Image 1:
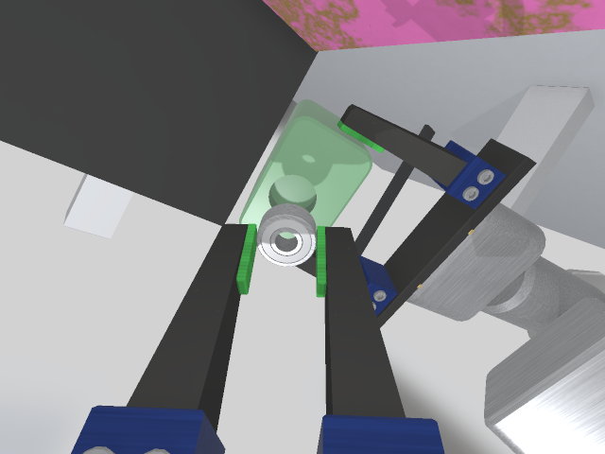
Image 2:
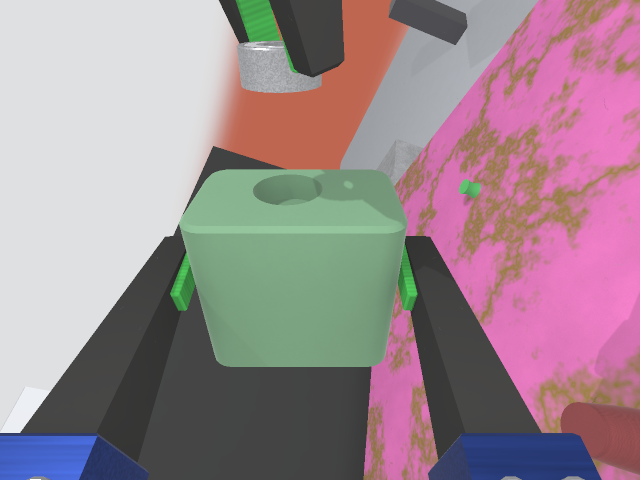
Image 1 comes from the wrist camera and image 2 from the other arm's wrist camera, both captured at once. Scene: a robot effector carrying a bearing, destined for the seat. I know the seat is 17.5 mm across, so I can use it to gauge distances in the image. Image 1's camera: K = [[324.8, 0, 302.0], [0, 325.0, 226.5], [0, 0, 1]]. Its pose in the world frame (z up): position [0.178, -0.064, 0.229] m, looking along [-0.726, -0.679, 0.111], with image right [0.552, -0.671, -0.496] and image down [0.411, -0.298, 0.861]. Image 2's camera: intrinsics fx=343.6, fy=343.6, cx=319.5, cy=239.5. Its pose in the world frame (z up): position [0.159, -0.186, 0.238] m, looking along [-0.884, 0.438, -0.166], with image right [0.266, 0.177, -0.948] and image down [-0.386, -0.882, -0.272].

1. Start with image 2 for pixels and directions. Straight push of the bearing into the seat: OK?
Yes. It's lined up and straight, so guide it straight in.
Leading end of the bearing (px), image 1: [288, 229]
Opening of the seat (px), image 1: [292, 197]
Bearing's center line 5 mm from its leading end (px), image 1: [286, 237]
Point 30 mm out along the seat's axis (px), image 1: [286, 238]
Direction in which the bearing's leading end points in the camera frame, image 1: [0.03, -0.47, 0.88]
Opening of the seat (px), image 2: [287, 188]
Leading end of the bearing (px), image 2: [281, 84]
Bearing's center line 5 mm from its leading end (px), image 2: [280, 57]
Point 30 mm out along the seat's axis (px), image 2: [280, 54]
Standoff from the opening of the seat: 24.3 mm
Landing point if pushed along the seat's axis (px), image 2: [287, 188]
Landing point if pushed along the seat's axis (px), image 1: [292, 197]
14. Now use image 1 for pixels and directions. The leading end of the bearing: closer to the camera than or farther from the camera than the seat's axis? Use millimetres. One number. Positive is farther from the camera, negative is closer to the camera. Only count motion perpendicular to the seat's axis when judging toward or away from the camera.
0.0
